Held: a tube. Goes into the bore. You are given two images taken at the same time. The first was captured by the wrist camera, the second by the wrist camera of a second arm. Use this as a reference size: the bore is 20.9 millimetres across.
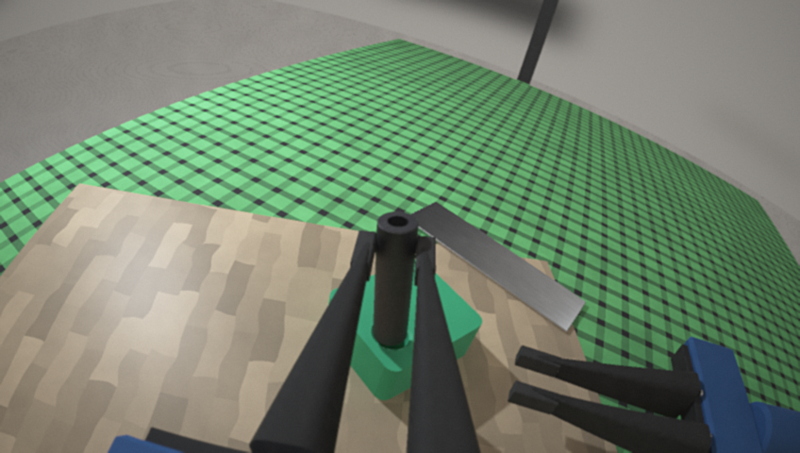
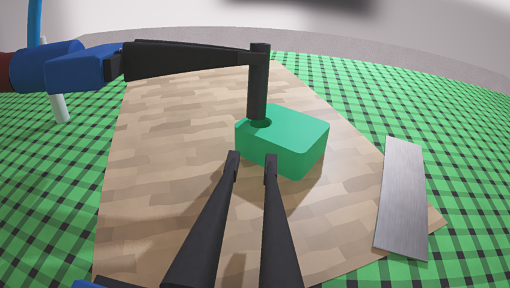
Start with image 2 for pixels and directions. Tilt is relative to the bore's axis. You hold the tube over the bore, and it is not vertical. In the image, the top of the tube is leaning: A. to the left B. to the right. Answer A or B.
B

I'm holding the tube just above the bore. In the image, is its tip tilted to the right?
No

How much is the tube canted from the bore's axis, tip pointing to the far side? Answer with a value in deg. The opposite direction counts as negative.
-10

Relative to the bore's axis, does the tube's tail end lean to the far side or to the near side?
Far side
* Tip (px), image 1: x=390, y=332
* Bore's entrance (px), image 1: x=392, y=333
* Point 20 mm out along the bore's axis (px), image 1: x=399, y=310
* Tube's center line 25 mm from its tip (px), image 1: x=392, y=299
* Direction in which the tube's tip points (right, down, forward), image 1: [-0.06, 0.85, 0.53]
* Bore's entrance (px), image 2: x=259, y=121
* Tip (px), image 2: x=255, y=117
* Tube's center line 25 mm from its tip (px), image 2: x=257, y=92
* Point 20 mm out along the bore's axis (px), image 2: x=260, y=103
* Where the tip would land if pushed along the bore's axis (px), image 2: x=255, y=121
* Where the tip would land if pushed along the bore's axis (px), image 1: x=388, y=338
